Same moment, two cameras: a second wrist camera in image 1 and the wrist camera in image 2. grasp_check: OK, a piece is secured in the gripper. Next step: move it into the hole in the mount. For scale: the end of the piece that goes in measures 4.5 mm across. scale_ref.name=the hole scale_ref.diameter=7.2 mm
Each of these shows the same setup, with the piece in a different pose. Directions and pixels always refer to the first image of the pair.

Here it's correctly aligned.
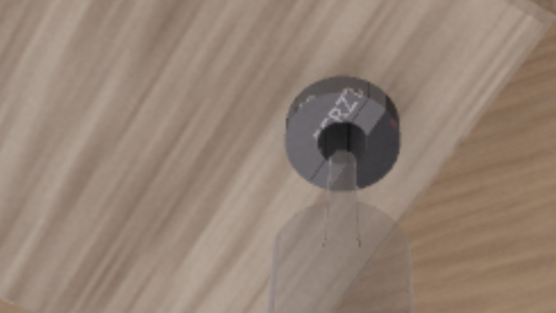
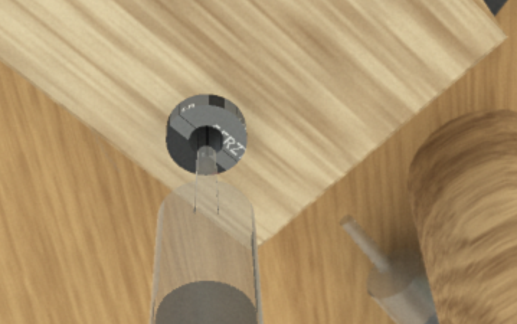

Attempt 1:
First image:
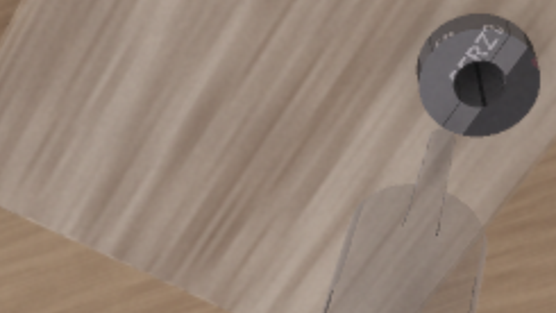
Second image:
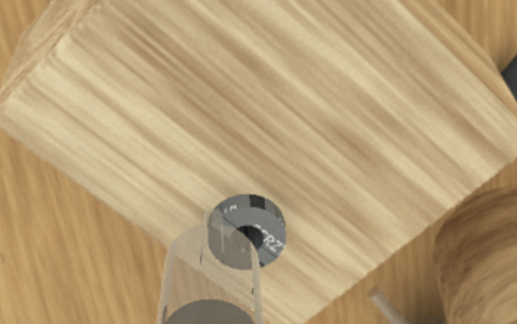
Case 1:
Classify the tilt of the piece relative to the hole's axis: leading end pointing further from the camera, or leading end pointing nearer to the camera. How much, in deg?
1 deg nearer

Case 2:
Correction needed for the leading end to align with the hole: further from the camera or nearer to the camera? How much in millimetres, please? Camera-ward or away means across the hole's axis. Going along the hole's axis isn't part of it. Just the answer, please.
7.2 mm nearer

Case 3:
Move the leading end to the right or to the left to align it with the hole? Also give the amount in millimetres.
6.2 mm right
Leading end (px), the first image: (442, 139)
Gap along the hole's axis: 0.7 mm

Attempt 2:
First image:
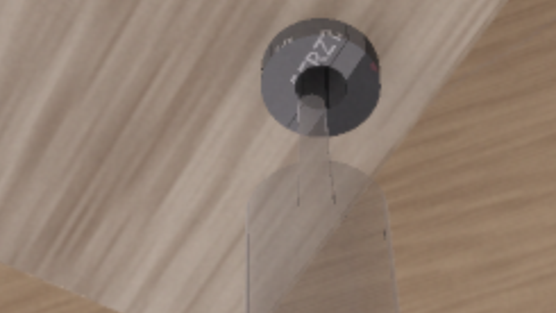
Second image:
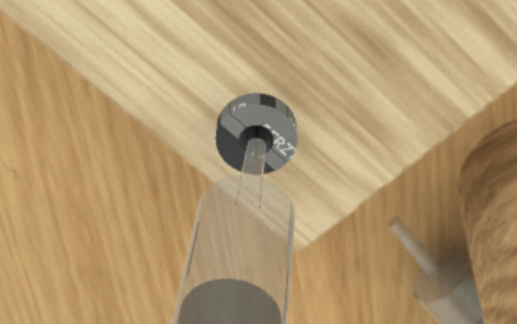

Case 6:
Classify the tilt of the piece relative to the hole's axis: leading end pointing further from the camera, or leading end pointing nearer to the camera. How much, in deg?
4 deg nearer

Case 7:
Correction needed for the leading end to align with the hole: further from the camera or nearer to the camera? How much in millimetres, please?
0.2 mm nearer

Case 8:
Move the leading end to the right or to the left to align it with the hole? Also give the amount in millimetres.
1.3 mm right
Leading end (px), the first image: (311, 105)
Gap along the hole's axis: 4.3 mm

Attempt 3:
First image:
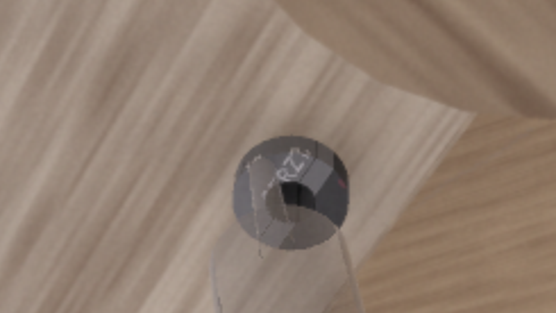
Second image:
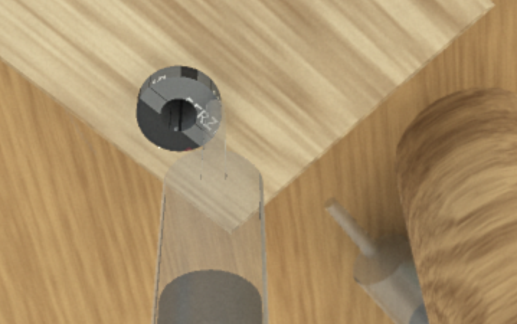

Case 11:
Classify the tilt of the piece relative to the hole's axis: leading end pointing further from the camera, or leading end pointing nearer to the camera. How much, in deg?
1 deg further

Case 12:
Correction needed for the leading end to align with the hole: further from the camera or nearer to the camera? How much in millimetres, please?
6.0 mm further

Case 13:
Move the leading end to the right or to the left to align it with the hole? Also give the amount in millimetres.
4.4 mm right
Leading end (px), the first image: (261, 168)
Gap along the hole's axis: 1.2 mm
